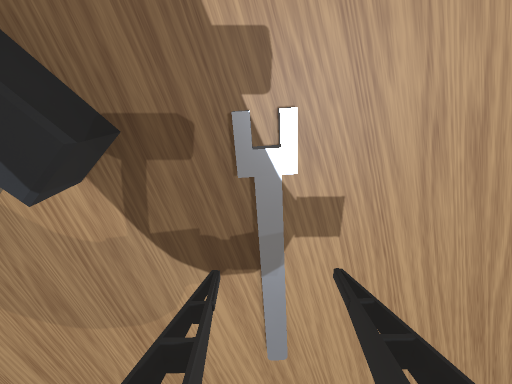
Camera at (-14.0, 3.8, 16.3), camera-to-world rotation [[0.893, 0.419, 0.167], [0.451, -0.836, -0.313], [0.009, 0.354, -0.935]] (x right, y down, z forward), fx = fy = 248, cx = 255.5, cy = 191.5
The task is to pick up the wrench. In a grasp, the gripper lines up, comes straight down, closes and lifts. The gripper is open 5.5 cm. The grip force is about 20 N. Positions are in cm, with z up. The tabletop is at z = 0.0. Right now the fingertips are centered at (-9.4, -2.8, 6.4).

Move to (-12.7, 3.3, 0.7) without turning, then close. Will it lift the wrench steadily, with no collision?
No

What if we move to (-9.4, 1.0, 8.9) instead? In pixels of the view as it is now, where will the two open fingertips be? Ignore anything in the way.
(255, 242) and (416, 240)

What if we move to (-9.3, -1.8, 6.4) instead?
(230, 260) and (345, 258)

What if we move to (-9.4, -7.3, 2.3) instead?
(201, 283) and (279, 282)

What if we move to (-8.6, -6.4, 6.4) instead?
(207, 328) and (309, 327)

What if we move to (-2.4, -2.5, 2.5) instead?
(324, 269) and (405, 268)

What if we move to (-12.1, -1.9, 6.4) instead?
(175, 238) and (295, 236)

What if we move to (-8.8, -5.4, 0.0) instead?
(224, 247) and (296, 246)
